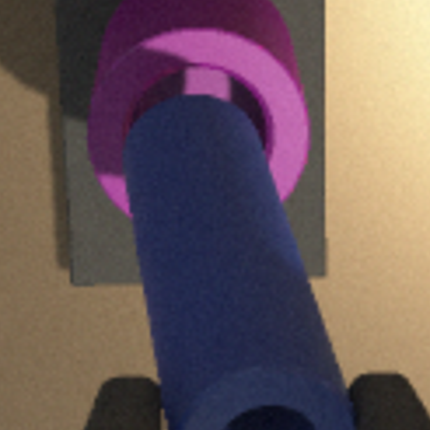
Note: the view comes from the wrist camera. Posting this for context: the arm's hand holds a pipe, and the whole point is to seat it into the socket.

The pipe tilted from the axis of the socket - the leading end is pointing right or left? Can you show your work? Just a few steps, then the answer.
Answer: Leading end at x=191, y=157
50 mm back along its center line: x=244, y=361
If it were straight, that would be at x=192, y=312
The difference has a component of 51.7 px right
At about 9.28 px/mm, that's 51.7 / 9.28 = 5.6 mm
Its rear end leans asin(5.6 / 50) = 6° that way, so its leading end points left
So: left
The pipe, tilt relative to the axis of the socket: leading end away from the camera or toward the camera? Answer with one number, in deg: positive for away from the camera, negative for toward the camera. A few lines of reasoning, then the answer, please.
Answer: Leading end at x=191, y=157
50 mm back along its center line: x=244, y=361
If it were straight, that would be at x=192, y=312
The difference has a component of 52.2 px away from the camera
At about 8.44 px/mm, that's 52.2 / 8.44 = 6.2 mm
Its rear end leans asin(6.2 / 50) = 7° that way, so its leading end points toward the camera
So: -7
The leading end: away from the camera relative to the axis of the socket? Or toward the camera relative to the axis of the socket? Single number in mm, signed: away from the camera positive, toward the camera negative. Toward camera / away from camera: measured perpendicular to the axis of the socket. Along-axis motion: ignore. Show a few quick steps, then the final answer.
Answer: Leading end at x=191, y=157, socket at x=198, y=136
Gap along the axis ≈ 11.6 mm
Pushed straight in, it lands at x=191, y=130
Its miss has a component of 5.8 px toward the camera
Scale that way ≈ 6.64 px/mm
Offset = 5.8 / 6.64 = 0.9 mm
So: -0.9
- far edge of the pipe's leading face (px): x=191, y=219
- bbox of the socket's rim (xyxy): [129, 70, 267, 200]
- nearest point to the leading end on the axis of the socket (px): x=198, y=163
